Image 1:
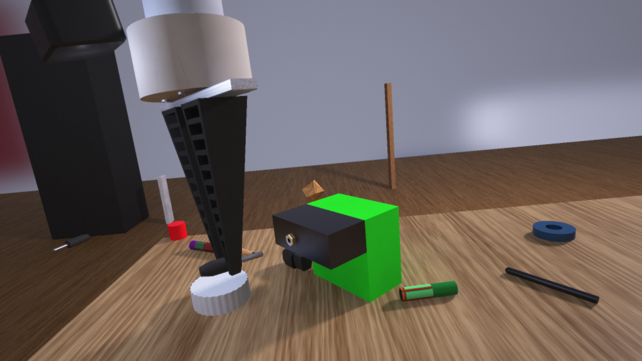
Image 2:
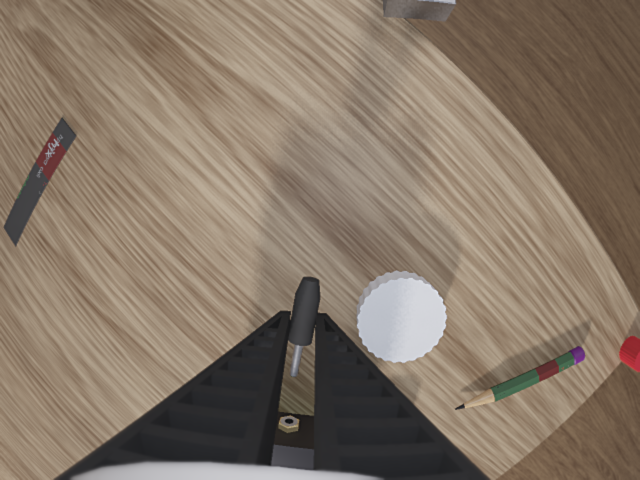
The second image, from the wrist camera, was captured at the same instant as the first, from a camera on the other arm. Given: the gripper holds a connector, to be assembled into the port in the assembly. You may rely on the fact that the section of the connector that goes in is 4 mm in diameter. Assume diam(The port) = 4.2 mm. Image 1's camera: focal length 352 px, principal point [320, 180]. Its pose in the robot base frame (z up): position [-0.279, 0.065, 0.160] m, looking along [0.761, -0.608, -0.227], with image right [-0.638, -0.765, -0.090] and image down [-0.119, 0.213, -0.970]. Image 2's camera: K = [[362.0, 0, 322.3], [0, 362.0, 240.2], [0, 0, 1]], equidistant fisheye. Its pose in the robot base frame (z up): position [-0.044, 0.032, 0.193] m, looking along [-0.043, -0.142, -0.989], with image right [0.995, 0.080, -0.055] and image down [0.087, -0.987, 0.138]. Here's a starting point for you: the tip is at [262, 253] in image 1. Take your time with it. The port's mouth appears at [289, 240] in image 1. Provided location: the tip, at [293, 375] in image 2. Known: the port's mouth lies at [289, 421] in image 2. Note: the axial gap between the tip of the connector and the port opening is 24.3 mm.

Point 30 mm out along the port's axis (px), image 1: [255, 253]
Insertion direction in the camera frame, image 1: [0.76, -0.21, 0.61]
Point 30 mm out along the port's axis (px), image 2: [292, 366]
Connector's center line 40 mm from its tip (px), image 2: [308, 292]
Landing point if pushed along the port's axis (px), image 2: [290, 418]
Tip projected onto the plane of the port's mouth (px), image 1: [289, 243]
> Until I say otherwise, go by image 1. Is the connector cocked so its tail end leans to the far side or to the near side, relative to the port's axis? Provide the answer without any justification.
Far side
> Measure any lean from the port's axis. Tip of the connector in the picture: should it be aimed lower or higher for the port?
higher
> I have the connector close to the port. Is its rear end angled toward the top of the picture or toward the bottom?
Top
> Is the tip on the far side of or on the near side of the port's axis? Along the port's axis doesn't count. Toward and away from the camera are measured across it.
Far side
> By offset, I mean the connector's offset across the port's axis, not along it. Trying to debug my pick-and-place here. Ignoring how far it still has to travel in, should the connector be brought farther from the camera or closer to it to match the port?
Closer
